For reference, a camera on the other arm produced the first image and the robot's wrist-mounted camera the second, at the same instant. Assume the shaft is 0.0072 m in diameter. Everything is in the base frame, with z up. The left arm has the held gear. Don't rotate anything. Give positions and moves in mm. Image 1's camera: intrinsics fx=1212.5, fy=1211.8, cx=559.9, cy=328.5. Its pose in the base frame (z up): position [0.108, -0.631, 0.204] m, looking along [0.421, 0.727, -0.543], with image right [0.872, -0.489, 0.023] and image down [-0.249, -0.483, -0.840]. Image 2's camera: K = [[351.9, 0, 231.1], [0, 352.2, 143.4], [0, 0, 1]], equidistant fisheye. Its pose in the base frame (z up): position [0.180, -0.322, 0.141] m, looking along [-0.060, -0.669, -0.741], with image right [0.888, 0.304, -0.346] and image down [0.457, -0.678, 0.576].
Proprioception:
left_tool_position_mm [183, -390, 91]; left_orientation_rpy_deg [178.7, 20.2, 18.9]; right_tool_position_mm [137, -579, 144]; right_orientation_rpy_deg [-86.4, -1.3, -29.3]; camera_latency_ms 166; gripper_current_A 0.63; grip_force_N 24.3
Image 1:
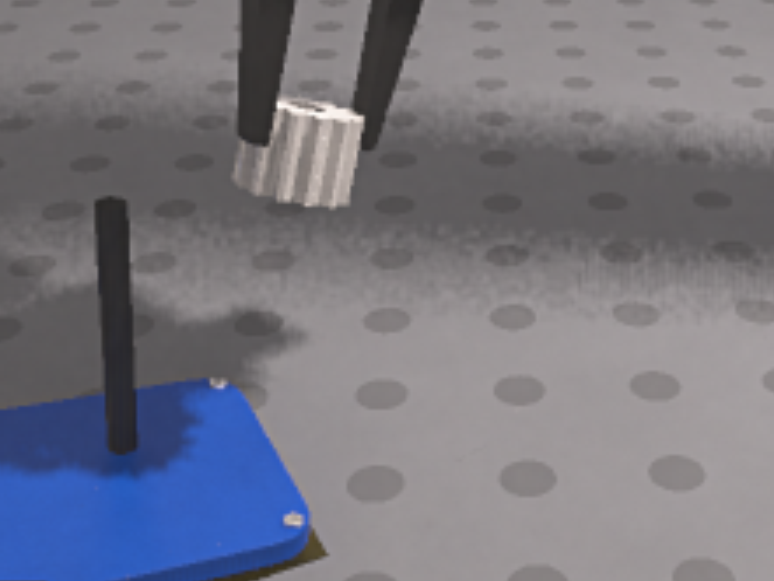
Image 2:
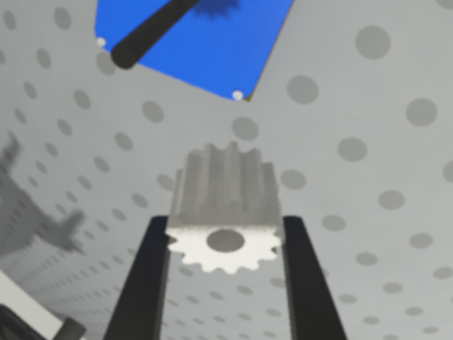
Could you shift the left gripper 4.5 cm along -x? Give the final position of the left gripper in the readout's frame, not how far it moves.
[138, -390, 91]
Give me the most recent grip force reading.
24.3 N
